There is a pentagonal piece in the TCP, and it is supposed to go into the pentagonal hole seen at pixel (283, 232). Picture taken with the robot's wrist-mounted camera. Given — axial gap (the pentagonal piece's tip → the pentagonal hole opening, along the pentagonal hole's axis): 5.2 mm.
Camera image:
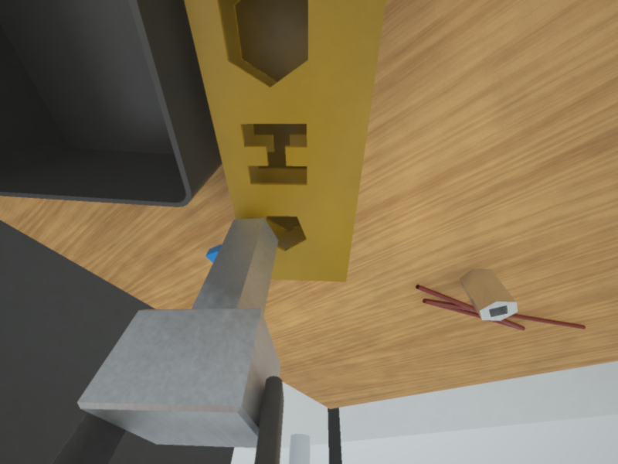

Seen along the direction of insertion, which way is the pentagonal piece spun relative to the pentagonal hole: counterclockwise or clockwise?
It's spun counterclockwise.
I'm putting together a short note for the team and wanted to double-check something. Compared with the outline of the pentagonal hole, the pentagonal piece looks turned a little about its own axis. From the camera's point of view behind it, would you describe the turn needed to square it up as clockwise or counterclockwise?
Clockwise
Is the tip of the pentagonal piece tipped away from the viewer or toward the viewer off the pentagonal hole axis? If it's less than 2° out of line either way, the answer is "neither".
neither
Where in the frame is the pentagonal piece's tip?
(253, 235)
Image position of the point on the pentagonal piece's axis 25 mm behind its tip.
(243, 267)
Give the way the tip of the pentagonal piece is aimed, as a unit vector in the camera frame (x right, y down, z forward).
[0.04, -0.62, 0.78]
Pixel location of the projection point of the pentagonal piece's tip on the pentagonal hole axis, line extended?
(281, 238)
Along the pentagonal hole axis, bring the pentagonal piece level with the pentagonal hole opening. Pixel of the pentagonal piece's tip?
(255, 230)
